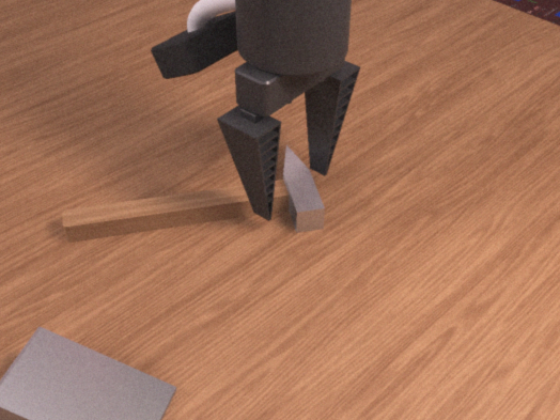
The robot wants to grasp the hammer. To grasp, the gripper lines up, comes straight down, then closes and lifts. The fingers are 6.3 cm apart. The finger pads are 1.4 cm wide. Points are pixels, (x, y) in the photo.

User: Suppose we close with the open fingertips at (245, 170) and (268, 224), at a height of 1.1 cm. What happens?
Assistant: It's held firmly, and lifts cleanly.
